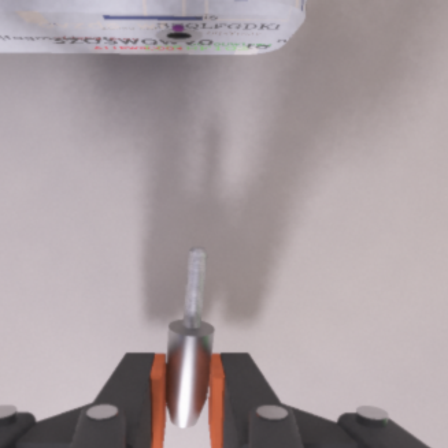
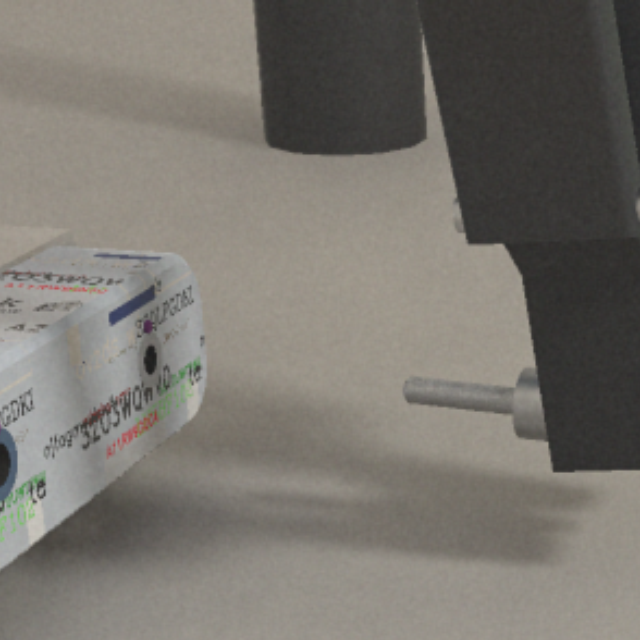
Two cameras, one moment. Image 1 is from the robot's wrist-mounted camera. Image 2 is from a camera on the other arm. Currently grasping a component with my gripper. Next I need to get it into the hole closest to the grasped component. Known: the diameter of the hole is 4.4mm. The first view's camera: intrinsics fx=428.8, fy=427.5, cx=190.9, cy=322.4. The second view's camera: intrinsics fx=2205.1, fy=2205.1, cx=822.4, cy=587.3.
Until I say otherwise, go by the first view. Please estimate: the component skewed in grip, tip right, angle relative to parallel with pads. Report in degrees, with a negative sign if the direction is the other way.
+4
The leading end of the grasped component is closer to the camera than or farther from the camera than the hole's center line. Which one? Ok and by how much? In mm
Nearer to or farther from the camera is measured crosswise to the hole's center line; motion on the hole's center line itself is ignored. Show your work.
The first view: tip at (198, 247), hole at (178, 35)
The second view: tip at (406, 389), hole at (150, 359)
Let g be the gap along the axis, d the offset away from the first view's camera, and s the offset to the right in the first view
s ≈ 3.9 mm
In the first view it looks 36.7 mm out along the axis: 0.97 g + 0.24 d - 0.01 s = 36.7
In the second view it looks 1.8 mm across the axis (down is positive): 0.95 d - 0.32 s = 1.8
Solving: g = 37.1 mm, d = 3.2 mm
=> farther, 3.2 mm
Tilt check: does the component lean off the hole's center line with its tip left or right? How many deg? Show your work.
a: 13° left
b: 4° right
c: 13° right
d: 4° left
Tip at (198, 247)
30 mm back along its center line: (187, 374)
If it were straight, that would be at (196, 376)
The difference has a component of 9.3 px left
At about 4.29 px/mm, that's 9.3 / 4.29 = 2.2 mm
Its rear end leans asin(2.2 / 30) = 4° that way, so its tip points right
=> b
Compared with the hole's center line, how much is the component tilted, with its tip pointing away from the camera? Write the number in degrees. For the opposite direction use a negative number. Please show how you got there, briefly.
If it were straight, the component would be seen about 100° from end-on
It's seen about 101° from end-on
Its rear end leans 101 - 100 = 1° farther from the camera, so its tip points closer to the camera
=> -1
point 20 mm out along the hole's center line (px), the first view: (179, 160)
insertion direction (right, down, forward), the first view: [0.01, -0.94, -0.34]
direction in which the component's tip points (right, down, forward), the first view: [0.08, -0.93, -0.36]
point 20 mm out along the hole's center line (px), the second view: (282, 368)
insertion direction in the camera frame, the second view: [-0.99, -0.07, 0.13]
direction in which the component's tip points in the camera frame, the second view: [-0.98, -0.12, 0.18]
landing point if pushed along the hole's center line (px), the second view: (163, 373)
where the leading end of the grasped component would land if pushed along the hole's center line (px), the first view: (201, 41)
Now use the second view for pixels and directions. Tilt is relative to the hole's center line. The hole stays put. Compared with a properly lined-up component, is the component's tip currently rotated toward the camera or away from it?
The tip is rotated 3° away from the camera.
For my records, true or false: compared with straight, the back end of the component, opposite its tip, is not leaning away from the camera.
True
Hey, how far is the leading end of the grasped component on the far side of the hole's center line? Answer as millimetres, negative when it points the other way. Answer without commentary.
+4.7
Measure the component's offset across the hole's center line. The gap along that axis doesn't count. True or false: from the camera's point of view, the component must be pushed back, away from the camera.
False
